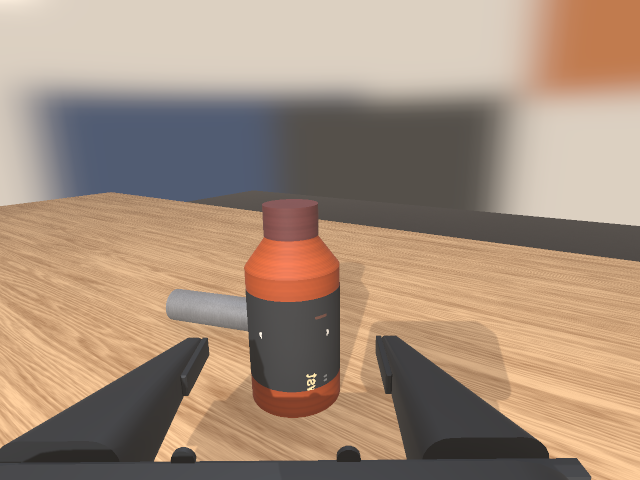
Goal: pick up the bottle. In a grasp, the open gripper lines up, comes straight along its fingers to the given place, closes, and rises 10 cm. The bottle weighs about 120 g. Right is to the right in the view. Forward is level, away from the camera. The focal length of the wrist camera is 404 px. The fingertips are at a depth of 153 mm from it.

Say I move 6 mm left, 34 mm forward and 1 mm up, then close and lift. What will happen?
The fingers miss it, and close on air.

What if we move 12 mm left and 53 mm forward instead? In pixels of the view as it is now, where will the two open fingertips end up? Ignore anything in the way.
[212, 292] and [337, 291]

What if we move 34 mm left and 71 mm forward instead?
[180, 281] and [295, 279]

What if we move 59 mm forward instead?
[239, 288] and [360, 286]

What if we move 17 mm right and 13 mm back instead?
[248, 364] and [429, 362]
